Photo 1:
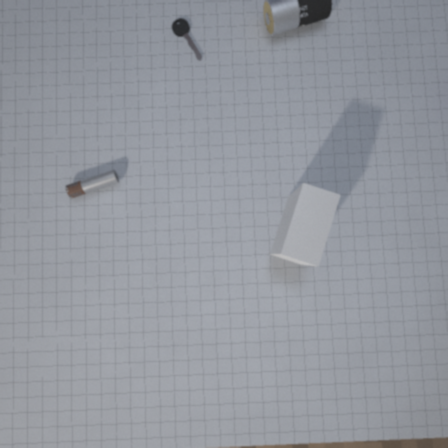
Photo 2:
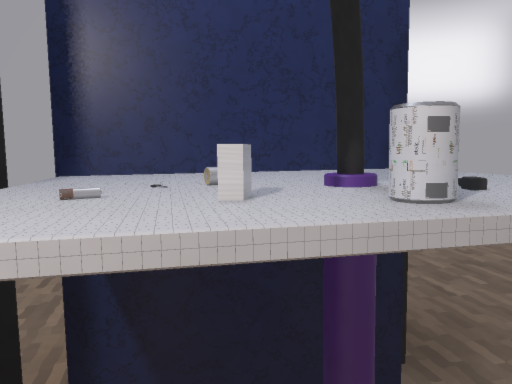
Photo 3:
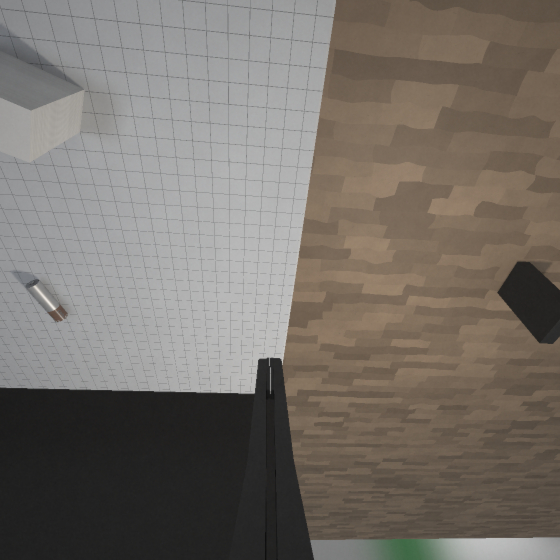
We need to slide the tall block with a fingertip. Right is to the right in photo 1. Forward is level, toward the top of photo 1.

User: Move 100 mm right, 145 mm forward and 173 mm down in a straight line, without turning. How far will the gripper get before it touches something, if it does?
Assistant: All the way
